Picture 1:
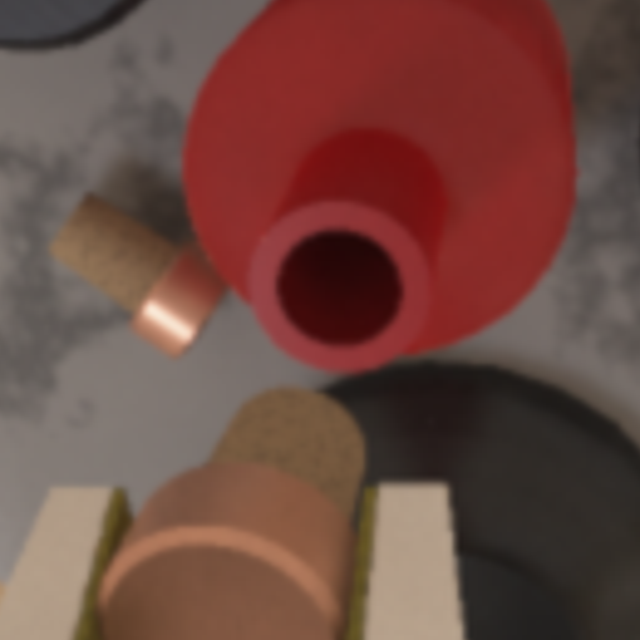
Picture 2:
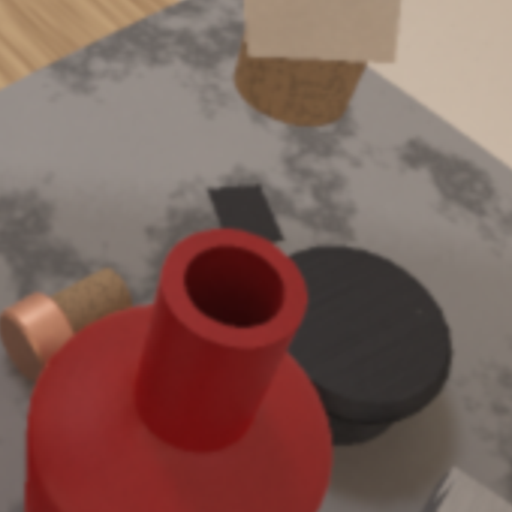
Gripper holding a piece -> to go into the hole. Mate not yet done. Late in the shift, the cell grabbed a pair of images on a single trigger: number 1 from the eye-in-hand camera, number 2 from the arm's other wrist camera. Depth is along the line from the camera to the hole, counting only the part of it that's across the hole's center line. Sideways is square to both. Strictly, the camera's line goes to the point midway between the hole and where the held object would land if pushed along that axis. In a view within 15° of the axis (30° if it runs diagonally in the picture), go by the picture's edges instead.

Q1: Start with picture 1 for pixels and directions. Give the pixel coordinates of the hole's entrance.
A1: (339, 289)
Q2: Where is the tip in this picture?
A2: (295, 450)
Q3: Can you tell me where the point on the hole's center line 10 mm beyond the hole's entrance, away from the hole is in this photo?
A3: (328, 321)
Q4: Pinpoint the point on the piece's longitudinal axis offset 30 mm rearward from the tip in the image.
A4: (225, 627)
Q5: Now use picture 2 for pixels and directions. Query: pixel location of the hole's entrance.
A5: (235, 285)
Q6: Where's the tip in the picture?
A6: (290, 89)
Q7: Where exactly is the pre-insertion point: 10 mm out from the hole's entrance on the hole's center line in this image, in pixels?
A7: (250, 241)
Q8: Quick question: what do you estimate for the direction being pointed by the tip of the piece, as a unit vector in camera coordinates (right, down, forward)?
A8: [-0.28, 0.61, 0.75]
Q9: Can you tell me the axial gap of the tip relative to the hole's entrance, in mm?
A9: 37.6 mm
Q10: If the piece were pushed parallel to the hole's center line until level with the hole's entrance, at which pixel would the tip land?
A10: (222, 283)
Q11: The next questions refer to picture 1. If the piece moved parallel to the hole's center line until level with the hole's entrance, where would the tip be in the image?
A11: (341, 303)
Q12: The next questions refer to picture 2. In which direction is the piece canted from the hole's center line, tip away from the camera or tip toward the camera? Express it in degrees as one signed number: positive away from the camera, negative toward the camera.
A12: -3
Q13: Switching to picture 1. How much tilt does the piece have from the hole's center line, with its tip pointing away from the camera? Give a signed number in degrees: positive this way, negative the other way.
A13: -1
